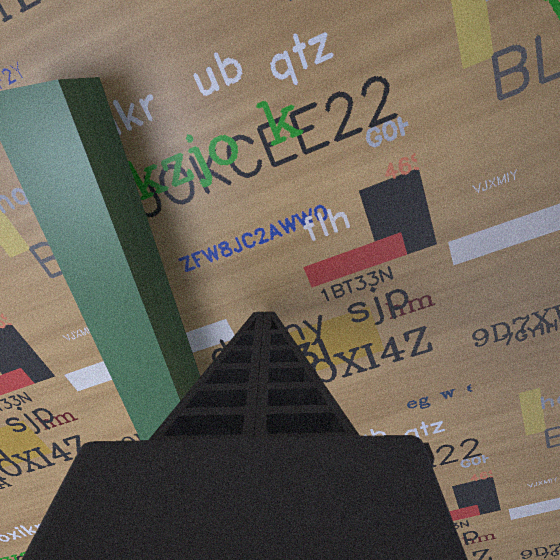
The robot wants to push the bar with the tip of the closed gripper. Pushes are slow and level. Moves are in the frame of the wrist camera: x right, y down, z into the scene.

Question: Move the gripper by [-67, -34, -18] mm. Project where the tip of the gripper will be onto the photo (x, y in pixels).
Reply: [94, 238]

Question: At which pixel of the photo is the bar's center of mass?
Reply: [129, 298]

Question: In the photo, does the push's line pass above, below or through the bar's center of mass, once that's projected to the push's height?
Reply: Above it

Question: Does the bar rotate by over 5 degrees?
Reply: Yes

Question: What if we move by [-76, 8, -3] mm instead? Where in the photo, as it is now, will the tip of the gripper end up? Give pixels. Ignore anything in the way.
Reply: [89, 336]

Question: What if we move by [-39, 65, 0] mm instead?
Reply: [176, 464]
